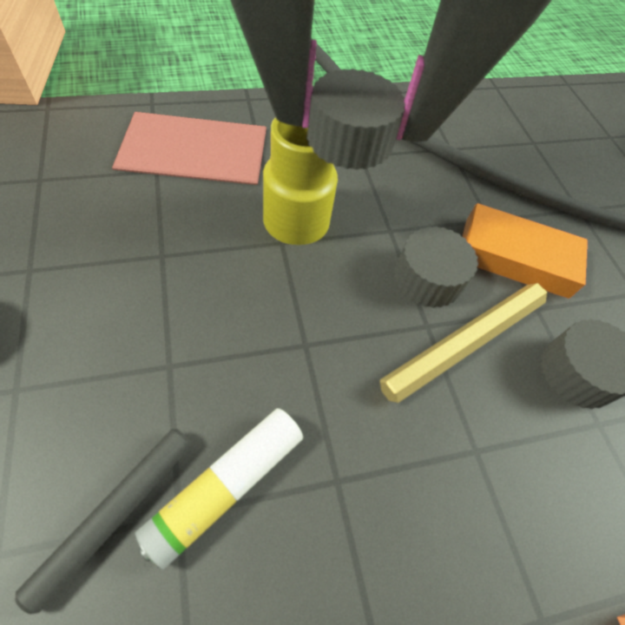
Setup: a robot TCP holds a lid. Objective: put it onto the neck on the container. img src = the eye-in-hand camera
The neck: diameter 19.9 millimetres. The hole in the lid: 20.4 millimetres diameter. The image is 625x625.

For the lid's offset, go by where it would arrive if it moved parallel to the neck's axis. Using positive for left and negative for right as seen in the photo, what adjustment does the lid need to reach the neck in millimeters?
+13.3 mm
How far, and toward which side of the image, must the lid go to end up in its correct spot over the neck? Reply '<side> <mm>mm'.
left 13.3mm
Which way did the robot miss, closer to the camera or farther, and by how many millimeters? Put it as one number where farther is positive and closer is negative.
-6.1 mm
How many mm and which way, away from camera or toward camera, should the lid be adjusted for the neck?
6.1 mm away from the camera.
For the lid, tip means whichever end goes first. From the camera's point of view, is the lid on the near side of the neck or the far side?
The near side.
